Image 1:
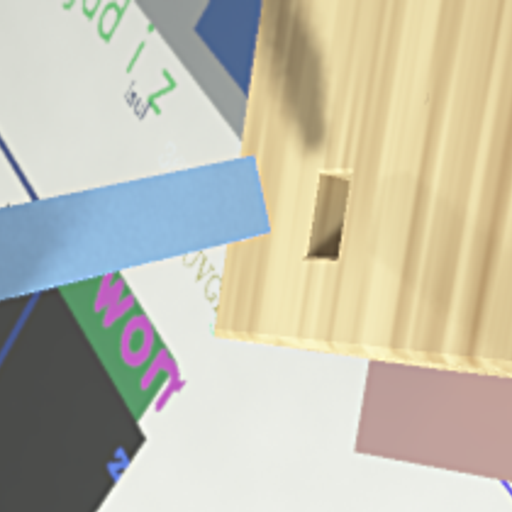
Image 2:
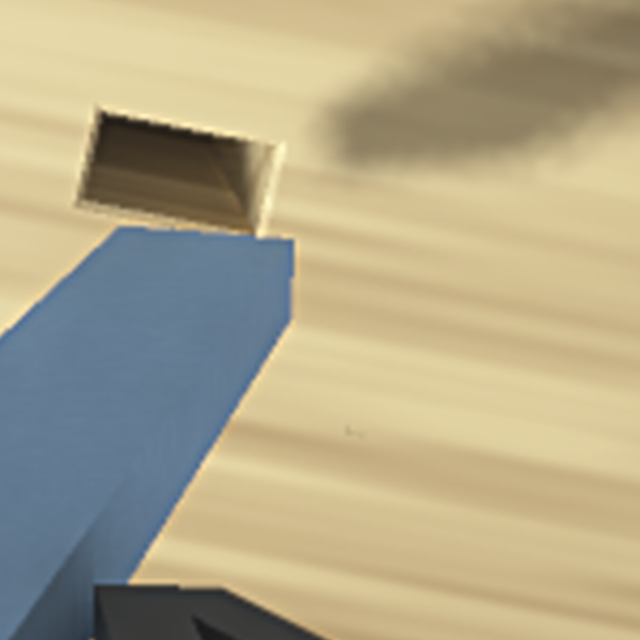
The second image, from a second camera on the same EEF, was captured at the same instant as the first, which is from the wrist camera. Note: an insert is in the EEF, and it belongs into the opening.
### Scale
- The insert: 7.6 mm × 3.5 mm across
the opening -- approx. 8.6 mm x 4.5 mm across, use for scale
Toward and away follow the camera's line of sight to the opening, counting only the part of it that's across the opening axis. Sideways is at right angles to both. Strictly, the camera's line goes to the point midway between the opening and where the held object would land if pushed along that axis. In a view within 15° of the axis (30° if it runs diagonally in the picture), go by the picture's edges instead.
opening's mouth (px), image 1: [326, 214]
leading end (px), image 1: [251, 197]
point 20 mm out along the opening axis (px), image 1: [183, 182]
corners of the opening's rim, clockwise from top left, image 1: [317, 172], [349, 171], [335, 257], [304, 255]
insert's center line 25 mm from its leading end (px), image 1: [46, 244]
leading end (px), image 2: [205, 271]
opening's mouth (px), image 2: [180, 175]
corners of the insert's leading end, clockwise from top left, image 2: [120, 225], [294, 238], [292, 318], [118, 303]
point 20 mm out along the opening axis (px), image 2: [241, 309]
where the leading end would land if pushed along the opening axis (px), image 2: [172, 195]
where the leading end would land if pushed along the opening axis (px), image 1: [333, 216]

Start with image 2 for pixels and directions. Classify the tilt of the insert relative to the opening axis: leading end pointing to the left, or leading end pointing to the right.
right

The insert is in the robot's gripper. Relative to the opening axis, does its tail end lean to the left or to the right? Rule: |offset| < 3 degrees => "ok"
left

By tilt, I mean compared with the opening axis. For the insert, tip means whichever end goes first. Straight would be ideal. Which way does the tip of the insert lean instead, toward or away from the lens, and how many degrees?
Away from the lens, 12°

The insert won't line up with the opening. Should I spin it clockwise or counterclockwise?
Spin it 12° clockwise.

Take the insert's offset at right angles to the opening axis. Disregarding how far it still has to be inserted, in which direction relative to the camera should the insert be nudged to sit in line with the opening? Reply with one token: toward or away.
toward

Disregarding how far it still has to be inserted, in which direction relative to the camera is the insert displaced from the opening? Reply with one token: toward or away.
away

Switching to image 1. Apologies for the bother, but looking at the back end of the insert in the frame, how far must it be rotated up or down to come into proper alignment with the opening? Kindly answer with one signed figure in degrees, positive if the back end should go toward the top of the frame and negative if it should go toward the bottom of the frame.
+18°

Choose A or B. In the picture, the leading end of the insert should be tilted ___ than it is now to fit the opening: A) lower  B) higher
A
